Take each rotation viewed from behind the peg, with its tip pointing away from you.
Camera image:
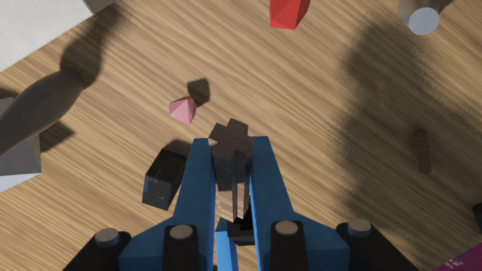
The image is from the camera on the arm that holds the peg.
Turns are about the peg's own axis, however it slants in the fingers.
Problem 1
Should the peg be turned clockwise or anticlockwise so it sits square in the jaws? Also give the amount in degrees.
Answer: 27.1° anticlockwise
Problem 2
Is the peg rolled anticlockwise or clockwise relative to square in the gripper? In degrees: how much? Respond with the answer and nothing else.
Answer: 27.1° clockwise
